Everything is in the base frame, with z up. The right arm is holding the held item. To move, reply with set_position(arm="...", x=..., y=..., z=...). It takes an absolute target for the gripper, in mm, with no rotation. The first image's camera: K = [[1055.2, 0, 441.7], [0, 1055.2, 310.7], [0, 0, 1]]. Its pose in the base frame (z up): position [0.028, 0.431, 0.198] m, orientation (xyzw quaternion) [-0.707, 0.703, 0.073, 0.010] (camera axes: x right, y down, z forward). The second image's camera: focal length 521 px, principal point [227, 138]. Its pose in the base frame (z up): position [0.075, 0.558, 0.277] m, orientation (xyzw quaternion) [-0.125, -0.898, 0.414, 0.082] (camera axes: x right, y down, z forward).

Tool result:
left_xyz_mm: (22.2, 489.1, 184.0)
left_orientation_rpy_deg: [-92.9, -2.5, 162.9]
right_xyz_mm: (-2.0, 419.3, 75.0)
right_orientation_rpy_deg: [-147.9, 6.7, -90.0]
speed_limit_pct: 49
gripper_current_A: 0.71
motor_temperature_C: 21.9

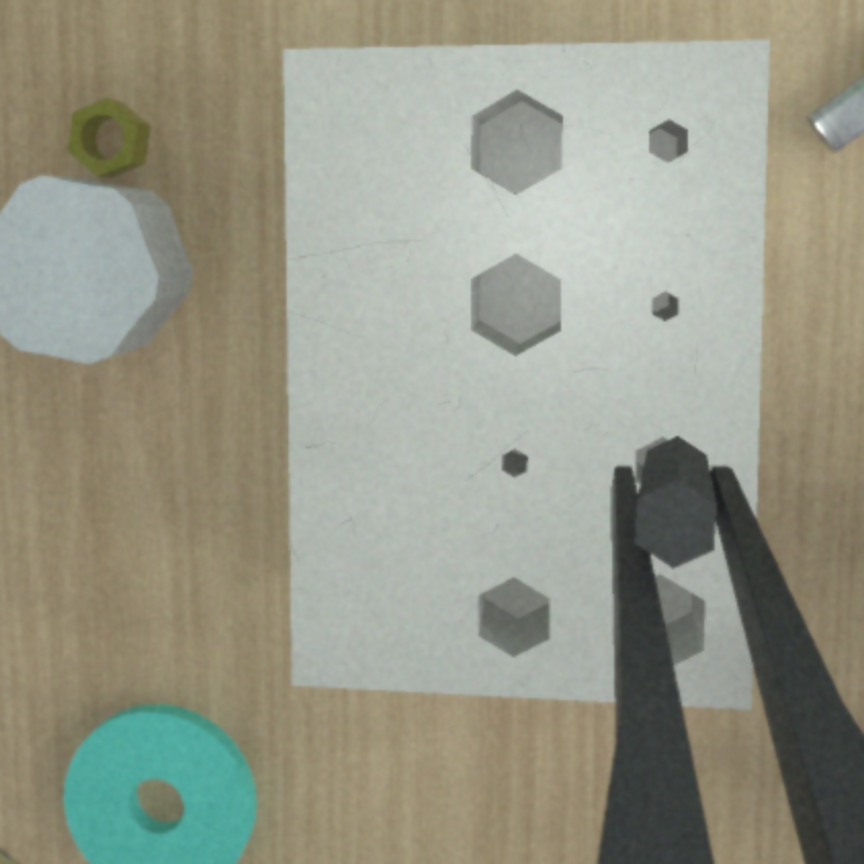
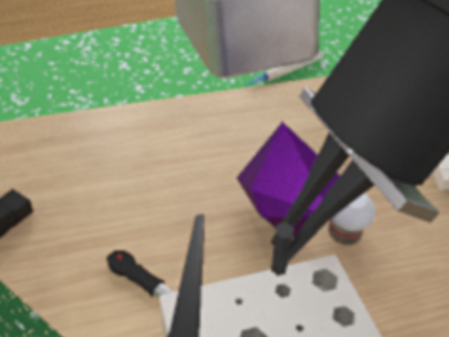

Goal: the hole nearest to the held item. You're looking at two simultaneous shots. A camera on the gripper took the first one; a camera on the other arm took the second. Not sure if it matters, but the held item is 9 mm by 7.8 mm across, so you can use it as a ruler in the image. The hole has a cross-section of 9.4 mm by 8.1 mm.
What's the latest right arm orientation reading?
[-147.9, 6.7, -90.0]
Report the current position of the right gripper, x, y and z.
(-2.0, 419.3, 75.0)
